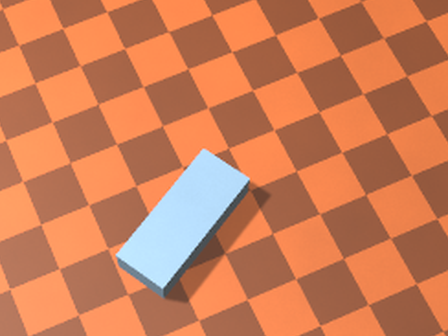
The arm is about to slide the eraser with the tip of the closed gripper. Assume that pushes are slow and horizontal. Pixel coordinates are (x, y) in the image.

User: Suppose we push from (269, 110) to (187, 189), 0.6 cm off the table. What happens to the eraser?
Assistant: It slides, and turns counterclockwise by about 25° (seen from above).
